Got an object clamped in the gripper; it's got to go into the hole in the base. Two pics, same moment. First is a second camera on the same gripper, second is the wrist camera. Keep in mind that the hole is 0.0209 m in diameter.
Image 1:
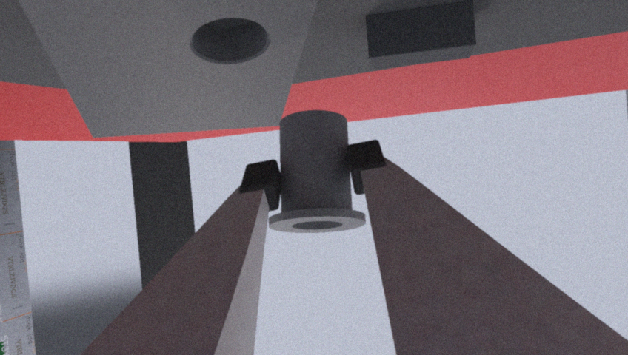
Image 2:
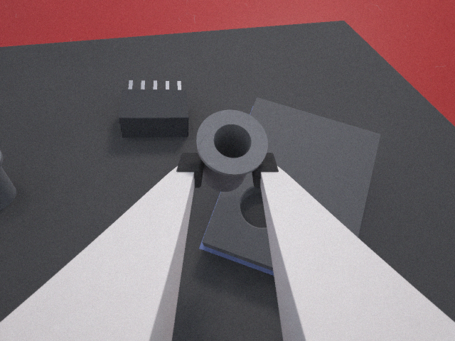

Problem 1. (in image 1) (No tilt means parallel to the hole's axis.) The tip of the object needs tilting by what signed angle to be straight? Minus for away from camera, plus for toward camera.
-3°
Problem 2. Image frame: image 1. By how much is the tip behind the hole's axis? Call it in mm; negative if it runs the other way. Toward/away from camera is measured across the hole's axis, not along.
6
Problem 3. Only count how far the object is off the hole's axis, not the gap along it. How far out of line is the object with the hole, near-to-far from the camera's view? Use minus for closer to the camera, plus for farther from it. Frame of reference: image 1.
+6 mm
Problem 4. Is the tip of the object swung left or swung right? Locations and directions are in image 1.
It's swung right.
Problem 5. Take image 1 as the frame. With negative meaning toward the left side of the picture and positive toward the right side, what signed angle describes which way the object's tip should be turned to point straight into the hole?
-7°
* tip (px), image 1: (313, 123)
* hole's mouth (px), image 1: (230, 42)
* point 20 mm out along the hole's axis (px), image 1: (238, 107)
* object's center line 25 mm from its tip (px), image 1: (316, 212)
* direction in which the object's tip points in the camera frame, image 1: [-0.04, -0.97, 0.26]
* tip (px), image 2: (223, 171)
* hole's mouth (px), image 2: (261, 206)
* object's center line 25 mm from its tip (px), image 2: (231, 145)
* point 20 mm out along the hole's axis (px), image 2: (265, 194)
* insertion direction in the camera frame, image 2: [0.01, 0.35, 0.94]
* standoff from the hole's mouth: 25 mm
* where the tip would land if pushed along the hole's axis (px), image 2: (224, 188)
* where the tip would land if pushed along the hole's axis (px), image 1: (300, 45)
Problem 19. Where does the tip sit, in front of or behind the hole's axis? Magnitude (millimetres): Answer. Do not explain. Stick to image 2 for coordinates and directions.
behind, 6 mm
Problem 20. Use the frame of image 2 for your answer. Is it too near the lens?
No
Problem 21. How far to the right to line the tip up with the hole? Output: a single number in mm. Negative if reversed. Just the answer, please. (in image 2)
19
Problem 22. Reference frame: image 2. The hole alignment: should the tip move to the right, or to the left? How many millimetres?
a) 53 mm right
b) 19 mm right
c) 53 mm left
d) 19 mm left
b
